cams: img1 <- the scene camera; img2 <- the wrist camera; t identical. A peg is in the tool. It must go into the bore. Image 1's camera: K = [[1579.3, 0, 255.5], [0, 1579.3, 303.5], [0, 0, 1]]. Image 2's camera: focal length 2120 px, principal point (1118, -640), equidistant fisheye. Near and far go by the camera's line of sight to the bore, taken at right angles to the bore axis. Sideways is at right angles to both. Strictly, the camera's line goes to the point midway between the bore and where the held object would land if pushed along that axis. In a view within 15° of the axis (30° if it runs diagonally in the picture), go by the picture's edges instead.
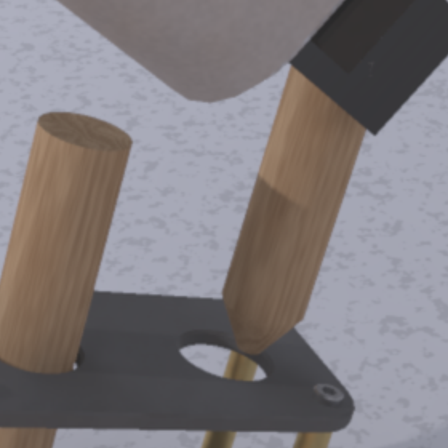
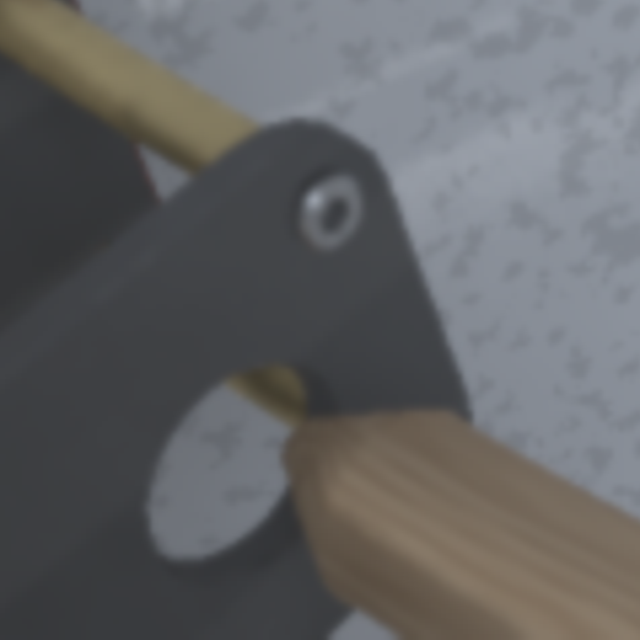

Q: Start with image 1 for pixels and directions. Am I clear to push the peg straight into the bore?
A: Not yet. Move the peg 3.1 mm to the left and 1.9 mm toward the viewer. Then slide it straight in.
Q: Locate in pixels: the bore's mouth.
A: (225, 354)
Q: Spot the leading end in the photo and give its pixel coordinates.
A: (249, 348)
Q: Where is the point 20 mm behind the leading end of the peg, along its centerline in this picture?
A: (286, 230)
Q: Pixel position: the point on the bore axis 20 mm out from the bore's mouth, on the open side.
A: (262, 235)
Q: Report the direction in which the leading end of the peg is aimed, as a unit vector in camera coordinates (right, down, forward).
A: [-0.28, 0.87, 0.40]
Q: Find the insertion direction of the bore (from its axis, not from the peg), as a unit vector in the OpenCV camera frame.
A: [-0.27, 0.88, 0.40]
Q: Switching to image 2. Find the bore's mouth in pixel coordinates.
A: (248, 476)
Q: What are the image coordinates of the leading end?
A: (303, 446)
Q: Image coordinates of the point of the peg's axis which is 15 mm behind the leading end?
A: (496, 567)
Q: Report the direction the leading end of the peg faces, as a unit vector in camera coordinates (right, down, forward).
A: [-0.88, -0.17, 0.44]
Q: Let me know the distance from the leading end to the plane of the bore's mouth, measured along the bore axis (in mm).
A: 1.2
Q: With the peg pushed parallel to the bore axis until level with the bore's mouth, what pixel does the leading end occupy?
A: (289, 437)
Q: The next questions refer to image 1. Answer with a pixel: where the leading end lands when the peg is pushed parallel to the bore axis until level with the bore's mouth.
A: (246, 355)
